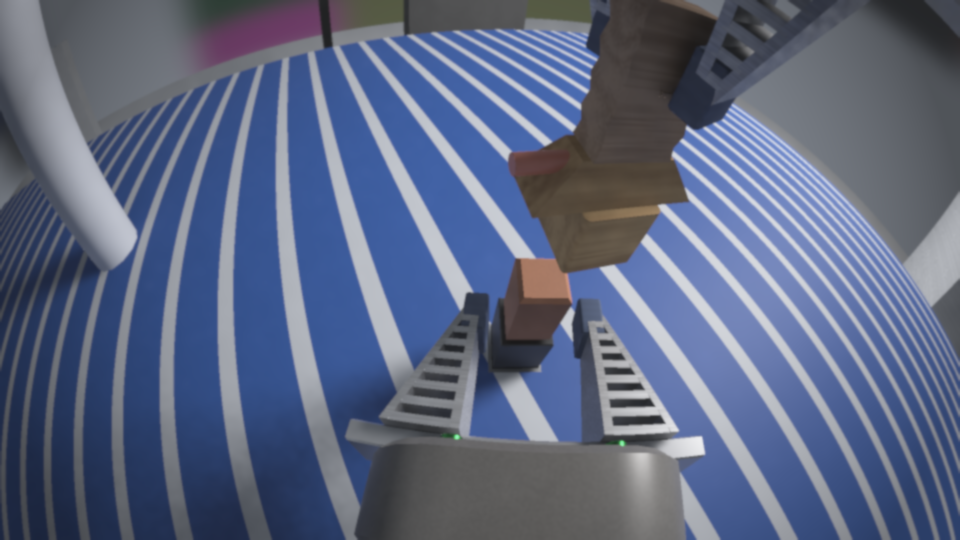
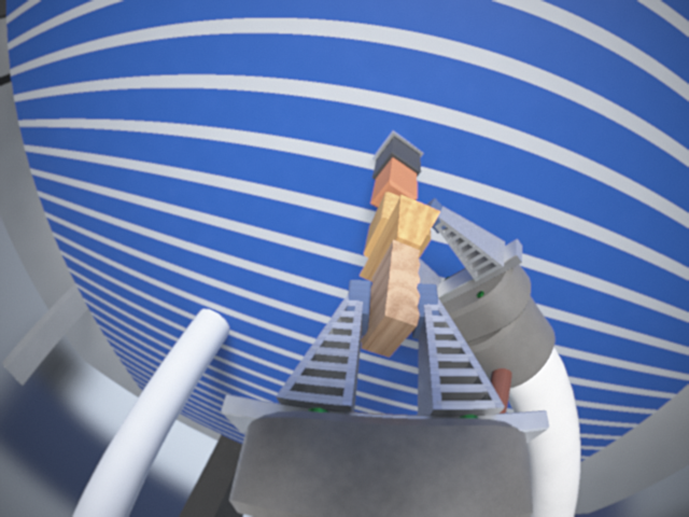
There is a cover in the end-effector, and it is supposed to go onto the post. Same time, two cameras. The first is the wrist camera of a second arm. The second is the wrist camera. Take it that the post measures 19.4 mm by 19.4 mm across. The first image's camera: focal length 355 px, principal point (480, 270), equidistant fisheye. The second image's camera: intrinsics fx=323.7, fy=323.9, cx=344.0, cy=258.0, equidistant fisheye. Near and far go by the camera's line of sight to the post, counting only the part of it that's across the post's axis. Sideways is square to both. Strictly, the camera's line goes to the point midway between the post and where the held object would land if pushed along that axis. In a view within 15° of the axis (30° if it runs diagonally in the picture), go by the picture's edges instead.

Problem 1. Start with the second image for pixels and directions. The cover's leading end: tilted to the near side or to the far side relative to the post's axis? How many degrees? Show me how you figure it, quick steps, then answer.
If it were straight, the cover would be seen about 33° from end-on
It's seen about 33° from end-on
Its tail end leans 33 - 33 = 0°
Answer: 0 degrees
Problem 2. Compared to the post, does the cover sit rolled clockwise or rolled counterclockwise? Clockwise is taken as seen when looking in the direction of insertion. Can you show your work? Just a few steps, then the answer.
Across its leading end, its midline runs from (377, 209) to (420, 227)
Matched to the post, that would run from (379, 206) to (417, 230)
So it's rolled about 13° counterclockwise
Answer: counterclockwise
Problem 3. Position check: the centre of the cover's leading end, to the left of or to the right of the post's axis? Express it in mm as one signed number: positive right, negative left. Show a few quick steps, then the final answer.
Leading end at (398, 218), post at (393, 202)
Gap along the axis ≈ 24.9 mm
Pushed straight on, it lands at (400, 194)
Its miss has a component of 6.4 px right
Scale that way ≈ 1.77 px/mm
Offset = 6.4 / 1.77 = 3.6 mm
Answer: 3.6
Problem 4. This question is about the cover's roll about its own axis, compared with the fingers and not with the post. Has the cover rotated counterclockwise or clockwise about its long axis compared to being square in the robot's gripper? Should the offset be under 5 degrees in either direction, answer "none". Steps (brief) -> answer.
Across its leading end, its midline runs from (377, 209) to (420, 227)
Square in the fingers, that would run from (375, 216) to (422, 220)
So it's rolled about 20° clockwise
Answer: clockwise
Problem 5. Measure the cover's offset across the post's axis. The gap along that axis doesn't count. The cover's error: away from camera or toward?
Toward the camera.
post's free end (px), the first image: (544, 278)
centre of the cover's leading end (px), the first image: (582, 236)
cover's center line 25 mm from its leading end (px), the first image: (610, 177)
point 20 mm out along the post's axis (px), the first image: (558, 244)
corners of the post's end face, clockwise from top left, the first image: (520, 259), (562, 260), (568, 298), (524, 297)
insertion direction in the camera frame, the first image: [-0.07, 0.54, 0.84]
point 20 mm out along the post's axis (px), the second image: (391, 221)
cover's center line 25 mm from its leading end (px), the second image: (396, 249)
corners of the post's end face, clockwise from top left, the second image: (390, 184), (413, 200), (396, 219), (374, 204)
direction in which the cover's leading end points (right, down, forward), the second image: [0.18, -0.64, 0.75]
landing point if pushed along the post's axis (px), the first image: (561, 279)
